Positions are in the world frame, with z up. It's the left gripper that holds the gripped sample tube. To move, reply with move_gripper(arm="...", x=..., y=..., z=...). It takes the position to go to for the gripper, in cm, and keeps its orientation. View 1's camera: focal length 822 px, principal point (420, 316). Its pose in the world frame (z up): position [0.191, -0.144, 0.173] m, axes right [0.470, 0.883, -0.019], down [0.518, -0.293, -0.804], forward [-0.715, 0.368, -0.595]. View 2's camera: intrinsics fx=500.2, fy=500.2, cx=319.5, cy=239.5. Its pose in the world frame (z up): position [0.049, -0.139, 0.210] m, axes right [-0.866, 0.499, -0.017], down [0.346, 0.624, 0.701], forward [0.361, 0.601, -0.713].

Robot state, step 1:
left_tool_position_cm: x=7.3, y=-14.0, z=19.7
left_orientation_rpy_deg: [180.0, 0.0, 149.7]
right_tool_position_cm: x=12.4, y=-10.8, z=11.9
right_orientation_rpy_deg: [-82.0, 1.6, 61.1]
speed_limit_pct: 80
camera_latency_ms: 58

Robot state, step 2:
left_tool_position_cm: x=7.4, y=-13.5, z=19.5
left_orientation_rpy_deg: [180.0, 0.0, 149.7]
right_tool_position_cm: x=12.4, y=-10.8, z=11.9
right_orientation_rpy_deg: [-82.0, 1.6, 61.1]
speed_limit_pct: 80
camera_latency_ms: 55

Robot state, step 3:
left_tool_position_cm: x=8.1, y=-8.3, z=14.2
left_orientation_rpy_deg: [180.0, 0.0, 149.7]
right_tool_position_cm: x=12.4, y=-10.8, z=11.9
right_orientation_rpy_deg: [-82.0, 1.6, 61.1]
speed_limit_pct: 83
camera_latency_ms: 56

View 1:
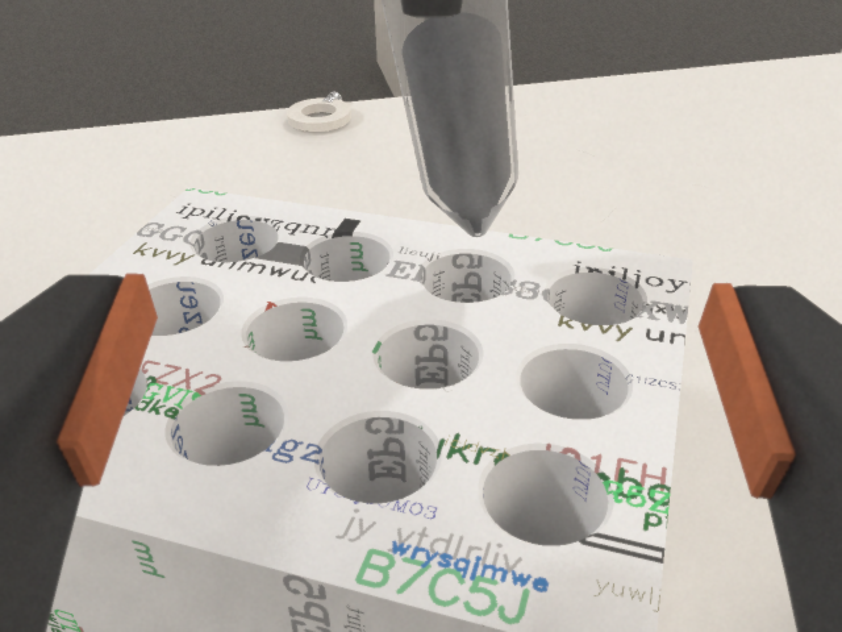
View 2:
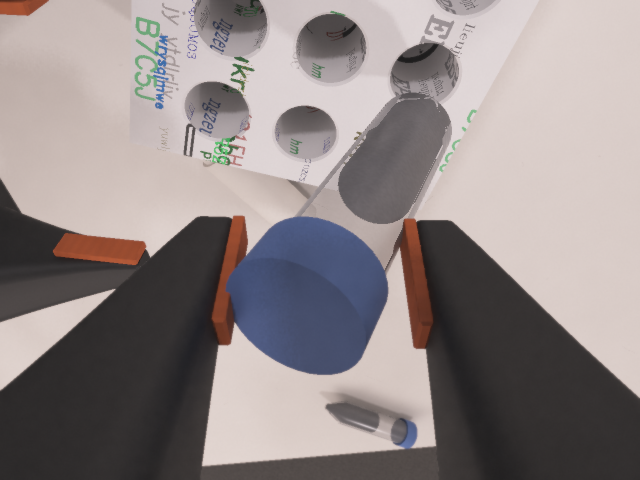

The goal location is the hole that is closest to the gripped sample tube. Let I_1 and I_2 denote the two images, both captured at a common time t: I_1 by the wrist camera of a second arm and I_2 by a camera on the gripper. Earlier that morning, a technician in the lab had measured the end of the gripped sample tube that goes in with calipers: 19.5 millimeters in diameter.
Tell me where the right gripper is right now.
x=12.4, y=-10.8, z=11.9
